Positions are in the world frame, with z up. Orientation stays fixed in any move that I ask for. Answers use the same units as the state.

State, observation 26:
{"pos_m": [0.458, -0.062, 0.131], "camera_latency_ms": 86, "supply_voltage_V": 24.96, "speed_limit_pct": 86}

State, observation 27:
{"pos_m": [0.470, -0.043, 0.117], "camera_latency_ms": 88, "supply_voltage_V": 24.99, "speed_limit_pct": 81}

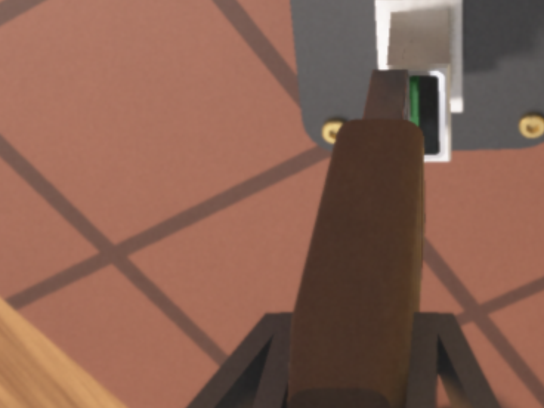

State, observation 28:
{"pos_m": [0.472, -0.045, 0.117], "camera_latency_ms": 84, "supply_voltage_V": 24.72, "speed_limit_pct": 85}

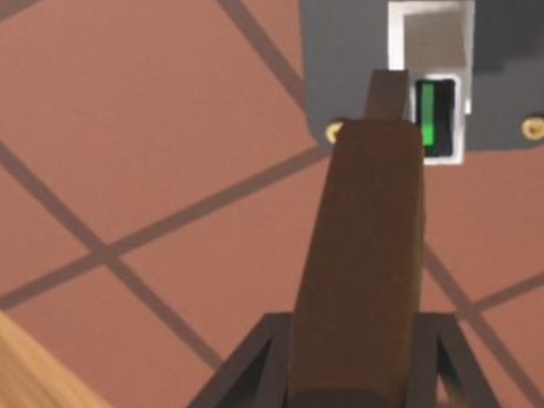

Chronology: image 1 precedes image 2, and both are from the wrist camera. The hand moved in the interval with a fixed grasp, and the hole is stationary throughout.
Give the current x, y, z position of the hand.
[0.472, -0.045, 0.117]
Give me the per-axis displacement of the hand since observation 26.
[0.014, 0.017, -0.014]
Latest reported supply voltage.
24.72 V
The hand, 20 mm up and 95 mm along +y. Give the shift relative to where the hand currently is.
[0.000, 0.095, 0.020]
